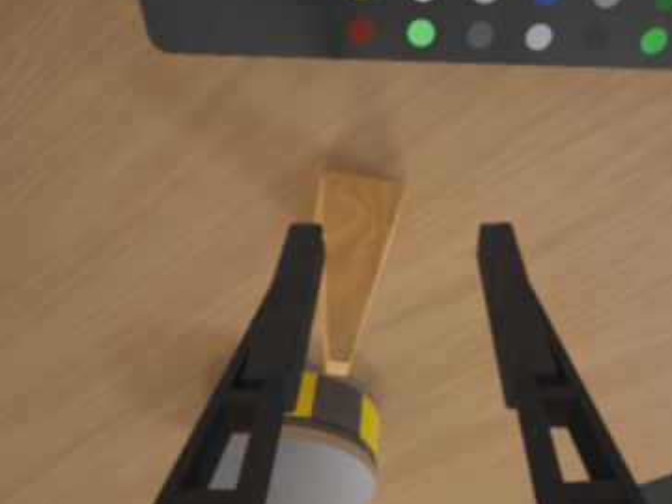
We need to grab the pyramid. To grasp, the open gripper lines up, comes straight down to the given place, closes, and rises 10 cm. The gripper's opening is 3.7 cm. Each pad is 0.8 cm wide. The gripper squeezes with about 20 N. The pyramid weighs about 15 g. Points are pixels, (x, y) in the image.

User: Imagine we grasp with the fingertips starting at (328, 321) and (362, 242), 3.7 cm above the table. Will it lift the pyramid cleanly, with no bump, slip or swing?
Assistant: Yes.
